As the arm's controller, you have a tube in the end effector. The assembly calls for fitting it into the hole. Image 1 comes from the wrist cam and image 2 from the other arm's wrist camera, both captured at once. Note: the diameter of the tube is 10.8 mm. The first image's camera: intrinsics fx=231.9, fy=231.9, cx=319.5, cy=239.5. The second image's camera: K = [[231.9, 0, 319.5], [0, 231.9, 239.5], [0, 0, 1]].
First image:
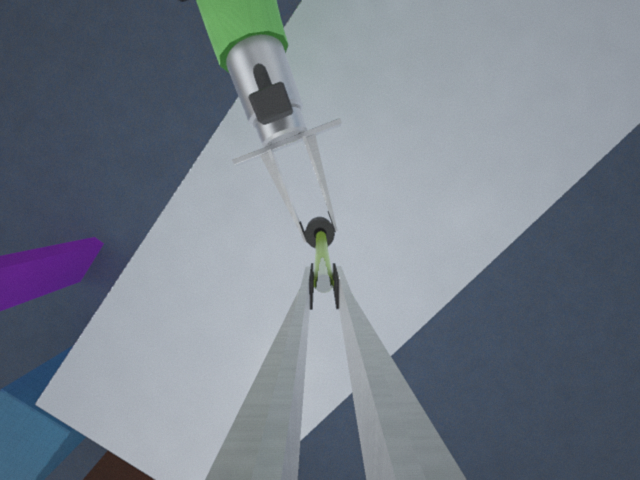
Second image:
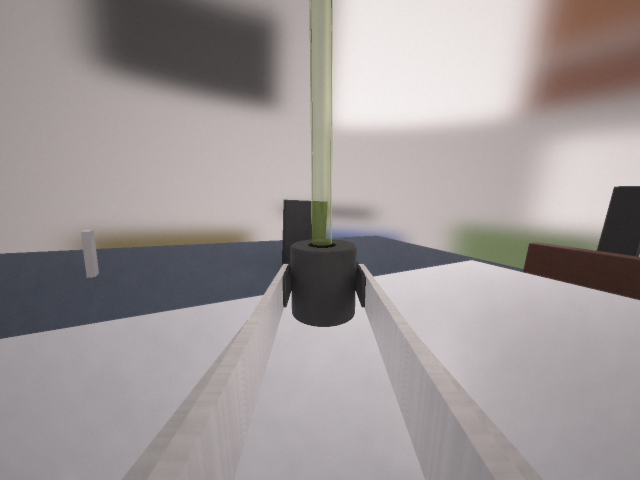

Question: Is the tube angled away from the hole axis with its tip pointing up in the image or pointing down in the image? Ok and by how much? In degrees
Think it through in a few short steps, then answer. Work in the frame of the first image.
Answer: Tip at (321, 236)
50 mm back along its center line: (321, 244)
If it were straight, that would be at (321, 245)
The difference has a component of 0.6 px up in the image
At about 1.03 px/mm, that's 0.6 / 1.03 = 0.6 mm
Its tail end leans asin(0.6 / 50) = 1° that way, so its tip points down in the image
=> Down, 1 degree
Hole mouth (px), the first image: (320, 233)
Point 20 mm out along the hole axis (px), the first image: (320, 236)
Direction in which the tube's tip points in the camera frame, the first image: [0.00, -0.18, 0.98]
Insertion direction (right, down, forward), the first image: [0.00, -0.19, 0.98]
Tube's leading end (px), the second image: (321, 243)
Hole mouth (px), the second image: (322, 244)
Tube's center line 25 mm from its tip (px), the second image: (321, 196)
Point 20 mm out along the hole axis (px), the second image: (322, 206)
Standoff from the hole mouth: 0.2 mm
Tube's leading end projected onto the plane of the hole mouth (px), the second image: (321, 243)
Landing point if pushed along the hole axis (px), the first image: (321, 236)
